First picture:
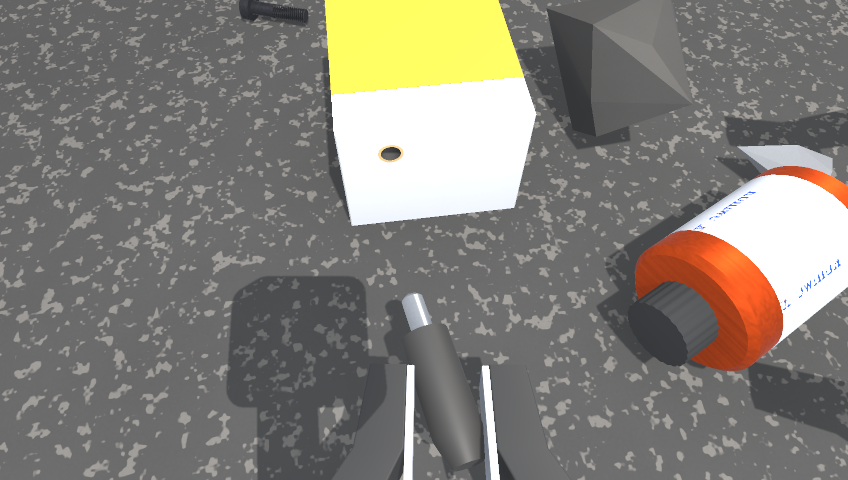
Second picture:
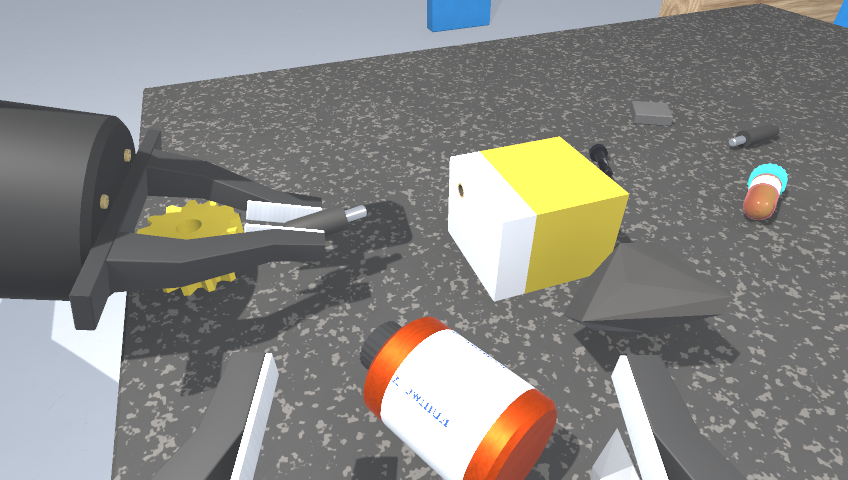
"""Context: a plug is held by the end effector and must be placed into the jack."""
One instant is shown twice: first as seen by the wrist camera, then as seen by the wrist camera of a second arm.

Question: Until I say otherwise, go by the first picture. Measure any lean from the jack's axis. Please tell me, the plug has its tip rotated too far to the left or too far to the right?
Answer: Too far to the left.
